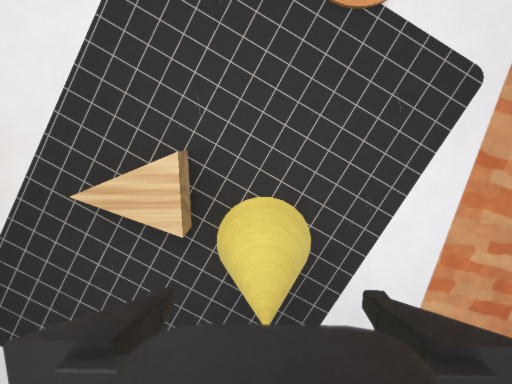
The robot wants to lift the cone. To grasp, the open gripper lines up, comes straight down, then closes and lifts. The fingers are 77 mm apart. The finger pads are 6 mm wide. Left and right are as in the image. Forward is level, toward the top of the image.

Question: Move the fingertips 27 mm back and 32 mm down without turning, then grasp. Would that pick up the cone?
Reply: Yes

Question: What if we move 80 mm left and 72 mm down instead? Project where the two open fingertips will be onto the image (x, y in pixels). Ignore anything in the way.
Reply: [85, 238] and [202, 239]
